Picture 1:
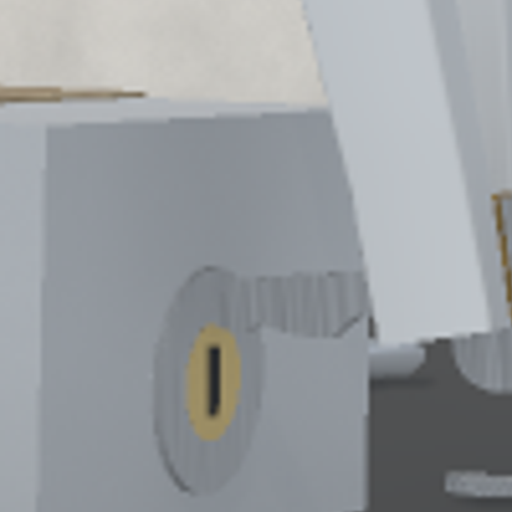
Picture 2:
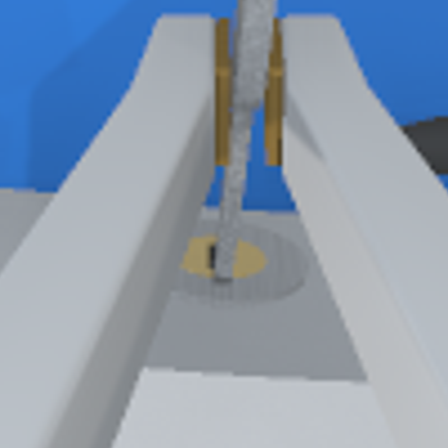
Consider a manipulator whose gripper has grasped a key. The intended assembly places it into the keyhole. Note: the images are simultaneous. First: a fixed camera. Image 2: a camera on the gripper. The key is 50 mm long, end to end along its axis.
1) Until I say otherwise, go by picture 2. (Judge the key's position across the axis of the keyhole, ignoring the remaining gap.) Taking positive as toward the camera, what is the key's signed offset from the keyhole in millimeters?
+7.5 mm
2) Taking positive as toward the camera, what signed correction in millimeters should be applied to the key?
-7.5 mm
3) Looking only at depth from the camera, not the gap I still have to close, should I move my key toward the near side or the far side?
Toward the far side.
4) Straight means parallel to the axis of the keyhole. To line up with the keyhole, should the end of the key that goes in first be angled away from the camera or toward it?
toward
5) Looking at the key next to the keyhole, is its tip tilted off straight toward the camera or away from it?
Its tip is tilted off away from the camera.
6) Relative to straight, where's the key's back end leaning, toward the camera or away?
It's leaning toward the camera.
